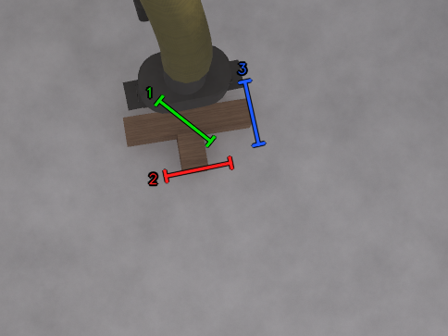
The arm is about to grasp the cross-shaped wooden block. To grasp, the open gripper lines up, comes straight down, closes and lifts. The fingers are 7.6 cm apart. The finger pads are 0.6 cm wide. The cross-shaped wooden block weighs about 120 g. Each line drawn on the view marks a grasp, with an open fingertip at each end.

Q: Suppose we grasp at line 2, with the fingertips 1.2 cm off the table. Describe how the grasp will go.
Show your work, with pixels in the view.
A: Open fingertips: [165, 176] and [230, 162]
Way in: clear.
The fingers overlap it by 1.8 cm from their tips.
Width at the pads: 2.8 cm
Once gripped, the pads press on it head-on.
Weight: about 120 g
Center of mass: [187, 122], 5.6 cm horizontally from the middle of where it's gripped
The pads can hold that.
Answer: It's held firmly, and lifts cleanly.
